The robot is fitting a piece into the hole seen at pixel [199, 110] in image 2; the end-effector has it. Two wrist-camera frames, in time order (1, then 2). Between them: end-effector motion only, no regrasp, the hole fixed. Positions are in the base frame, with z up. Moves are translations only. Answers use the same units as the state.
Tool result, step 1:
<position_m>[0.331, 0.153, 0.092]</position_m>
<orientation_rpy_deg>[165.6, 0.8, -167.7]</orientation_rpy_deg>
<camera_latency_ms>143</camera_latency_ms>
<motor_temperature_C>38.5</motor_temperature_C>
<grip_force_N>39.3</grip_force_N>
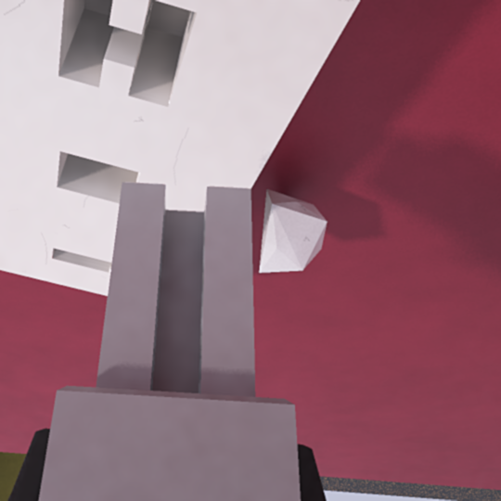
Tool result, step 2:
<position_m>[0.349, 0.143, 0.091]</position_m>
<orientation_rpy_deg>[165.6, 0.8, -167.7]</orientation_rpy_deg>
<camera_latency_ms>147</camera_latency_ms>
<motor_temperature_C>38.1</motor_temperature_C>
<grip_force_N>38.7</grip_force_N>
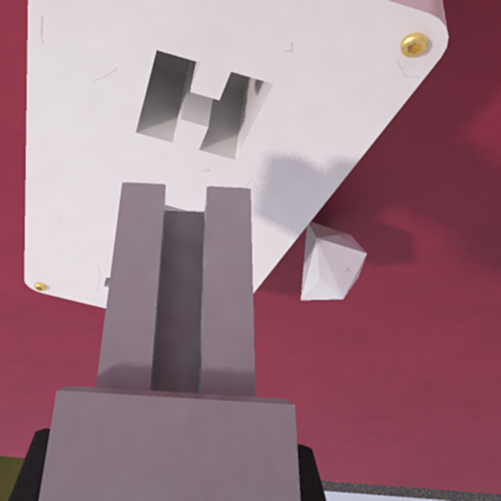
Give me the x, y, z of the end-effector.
[0.349, 0.143, 0.091]
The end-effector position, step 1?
[0.331, 0.153, 0.092]
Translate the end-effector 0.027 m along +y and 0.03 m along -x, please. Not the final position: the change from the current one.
[-0.030, 0.027, 0.000]
